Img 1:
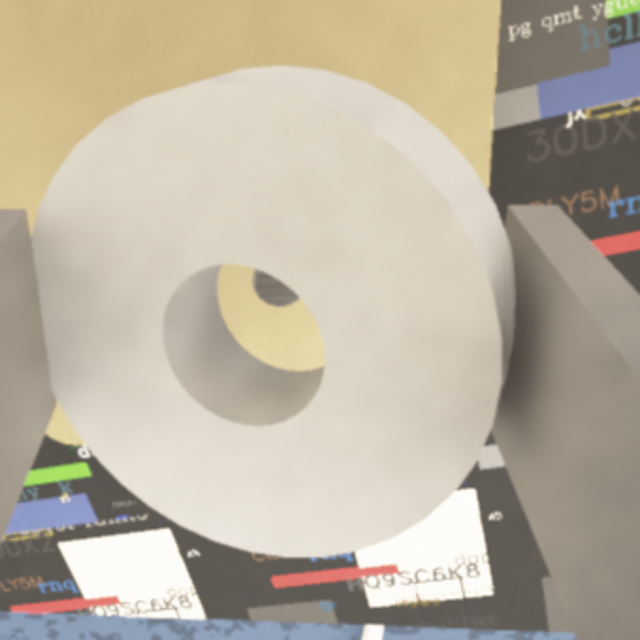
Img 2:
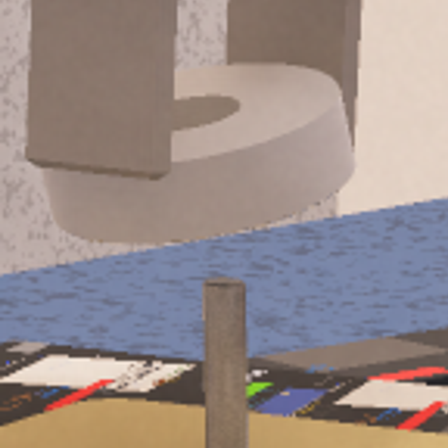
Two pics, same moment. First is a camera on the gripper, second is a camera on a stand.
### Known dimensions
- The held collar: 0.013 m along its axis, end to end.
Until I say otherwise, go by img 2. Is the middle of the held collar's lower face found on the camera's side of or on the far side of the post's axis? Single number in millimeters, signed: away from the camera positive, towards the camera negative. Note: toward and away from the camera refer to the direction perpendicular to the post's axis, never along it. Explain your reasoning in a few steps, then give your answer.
Img 2: leading end at (206, 189), post at (223, 280)
Img 1: leading end at (287, 300), post at (278, 284)
Let g be the gap along the axis, d the offset away from img 2's camera, and s the offset to the right in img 2
s ≈ -2.5 mm
In img 2 it looks 15.0 mm out along the axis: 0.98 g + 0.17 d = 15.0
In img 1 it looks 1.5 mm out along the axis: 0.42 g - 0.66 d + 0.62 s = 1.5
Solving: g = 14.5 mm, d = 4.6 mm
So: 4.6
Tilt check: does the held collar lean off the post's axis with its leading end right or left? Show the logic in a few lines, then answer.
Leading end at (206, 189)
10 mm back along its center line: (192, 132)
If it were straight, that would be at (205, 128)
The difference has a component of 12.5 px left
At about 6.44 px/mm, that's 12.5 / 6.44 = 1.9 mm
Its rear end leans asin(1.9 / 10) = 11° that way, so its leading end points right
So: right
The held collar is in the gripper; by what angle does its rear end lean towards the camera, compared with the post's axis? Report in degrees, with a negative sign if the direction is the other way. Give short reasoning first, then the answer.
If it were straight, the held collar would be seen about 81° from end-on
It's seen about 72° from end-on
Its rear end leans 81 - 72 = 9° towards the camera, so its leading end points away from the camera
So: 9
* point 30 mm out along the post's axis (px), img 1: (246, 413)
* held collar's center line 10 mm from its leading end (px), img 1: (253, 335)
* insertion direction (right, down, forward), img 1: [0.12, -0.50, 0.86]
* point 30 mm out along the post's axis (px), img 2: (220, 98)
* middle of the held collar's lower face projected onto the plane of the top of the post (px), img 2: (208, 275)
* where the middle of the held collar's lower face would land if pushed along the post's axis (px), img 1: (298, 250)
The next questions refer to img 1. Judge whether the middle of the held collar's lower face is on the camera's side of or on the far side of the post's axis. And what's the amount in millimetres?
camera's side, 5.1 mm
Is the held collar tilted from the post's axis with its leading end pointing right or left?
right
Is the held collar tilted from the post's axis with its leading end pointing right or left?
right
